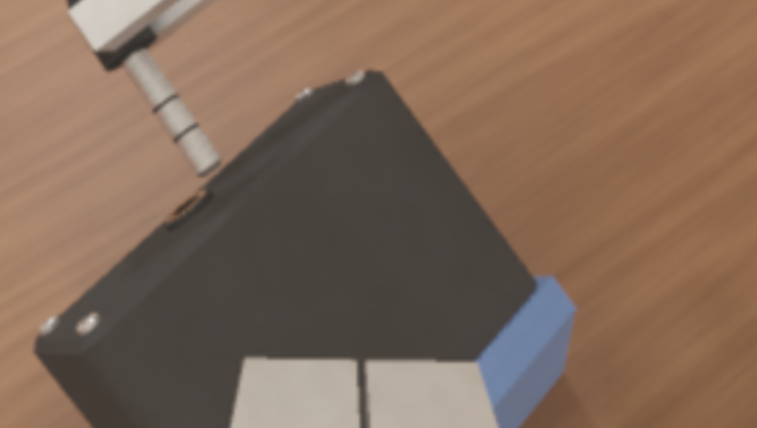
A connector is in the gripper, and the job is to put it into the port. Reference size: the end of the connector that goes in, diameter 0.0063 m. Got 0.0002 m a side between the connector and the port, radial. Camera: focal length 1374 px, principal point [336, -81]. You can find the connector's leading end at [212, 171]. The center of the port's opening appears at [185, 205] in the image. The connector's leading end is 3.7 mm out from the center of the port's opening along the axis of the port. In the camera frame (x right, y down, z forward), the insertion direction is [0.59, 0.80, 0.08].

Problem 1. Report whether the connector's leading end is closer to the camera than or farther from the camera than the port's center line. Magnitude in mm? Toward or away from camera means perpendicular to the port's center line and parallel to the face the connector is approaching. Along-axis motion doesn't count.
Can't tell exactly from this view: probably between 14 mm closer and 0 mm. I'd look again from closer, or from another side.
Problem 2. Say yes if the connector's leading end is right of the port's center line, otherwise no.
yes
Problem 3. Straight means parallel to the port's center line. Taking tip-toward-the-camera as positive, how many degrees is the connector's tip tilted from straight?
15.2 degrees
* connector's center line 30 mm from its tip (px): [131, 54]
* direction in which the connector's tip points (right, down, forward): [0.58, 0.79, -0.18]
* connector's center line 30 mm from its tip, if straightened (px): [125, 56]
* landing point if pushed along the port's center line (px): [222, 185]
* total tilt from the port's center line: 15.5 degrees
